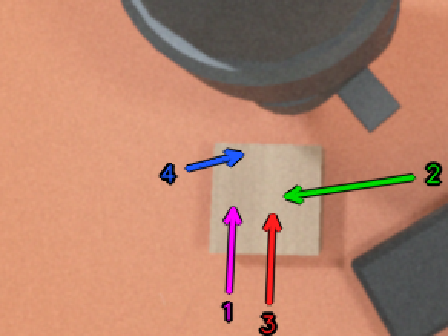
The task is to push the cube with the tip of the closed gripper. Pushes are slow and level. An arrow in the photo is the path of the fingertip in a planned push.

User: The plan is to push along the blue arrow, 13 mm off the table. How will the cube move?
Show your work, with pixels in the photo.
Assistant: The push goes from (188, 168) to (240, 154).
In the photo, it goes mostly right.
The center of mass is at (271, 198).
The push's line passes above the center of mass.
Pushing right, above the center of mass, turns it clockwise.
Answer: It slides, and turns clockwise by about 25° (seen from above).
